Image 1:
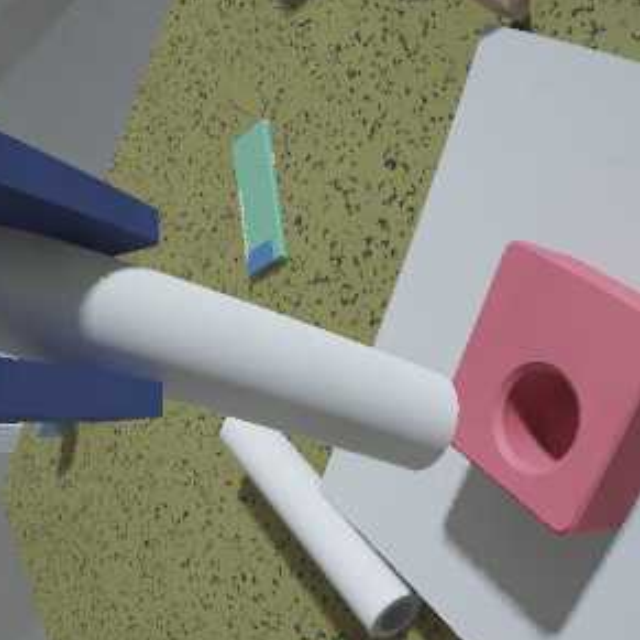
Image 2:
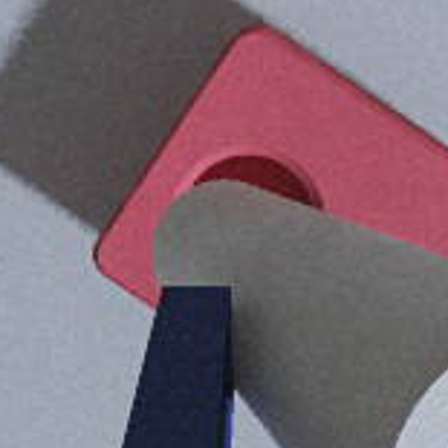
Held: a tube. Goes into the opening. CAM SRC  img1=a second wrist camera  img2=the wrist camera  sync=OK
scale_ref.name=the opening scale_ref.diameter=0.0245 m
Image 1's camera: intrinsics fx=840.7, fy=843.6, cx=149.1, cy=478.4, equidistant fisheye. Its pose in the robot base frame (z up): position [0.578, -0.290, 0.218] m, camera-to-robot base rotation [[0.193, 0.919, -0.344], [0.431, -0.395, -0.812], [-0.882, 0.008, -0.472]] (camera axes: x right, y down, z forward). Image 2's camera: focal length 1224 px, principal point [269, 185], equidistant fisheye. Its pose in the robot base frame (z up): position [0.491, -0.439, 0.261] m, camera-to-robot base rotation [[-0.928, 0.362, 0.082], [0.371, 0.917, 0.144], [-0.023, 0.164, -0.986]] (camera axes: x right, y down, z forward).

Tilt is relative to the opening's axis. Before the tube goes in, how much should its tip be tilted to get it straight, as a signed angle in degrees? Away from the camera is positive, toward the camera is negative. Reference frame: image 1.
+7°

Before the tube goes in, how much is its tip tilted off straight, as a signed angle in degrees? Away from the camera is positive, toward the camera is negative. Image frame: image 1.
-7°

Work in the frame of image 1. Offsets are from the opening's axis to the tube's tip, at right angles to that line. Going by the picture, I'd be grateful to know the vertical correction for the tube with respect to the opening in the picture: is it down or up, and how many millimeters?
Up, 2.5 mm

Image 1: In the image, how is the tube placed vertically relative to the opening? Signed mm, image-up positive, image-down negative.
-2.5 mm
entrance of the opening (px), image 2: [247, 221]
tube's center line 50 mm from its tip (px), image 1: [230, 357]
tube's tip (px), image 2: [223, 252]
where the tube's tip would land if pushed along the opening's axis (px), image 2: [235, 206]

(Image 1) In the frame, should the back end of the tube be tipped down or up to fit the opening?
down

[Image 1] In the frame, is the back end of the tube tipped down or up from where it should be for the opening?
up

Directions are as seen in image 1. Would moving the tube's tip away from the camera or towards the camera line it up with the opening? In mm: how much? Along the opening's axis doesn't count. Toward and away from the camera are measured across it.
towards, 2.6 mm

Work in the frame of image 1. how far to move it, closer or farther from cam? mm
closer, 2.6 mm
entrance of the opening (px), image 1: [534, 418]
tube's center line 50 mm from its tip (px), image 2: [297, 307]
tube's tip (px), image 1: [423, 421]
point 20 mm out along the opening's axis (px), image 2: [243, 245]
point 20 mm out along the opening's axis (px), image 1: [486, 414]
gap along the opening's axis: 39.1 mm
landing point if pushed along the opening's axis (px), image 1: [526, 427]

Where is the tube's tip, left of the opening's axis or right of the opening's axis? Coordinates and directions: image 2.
left
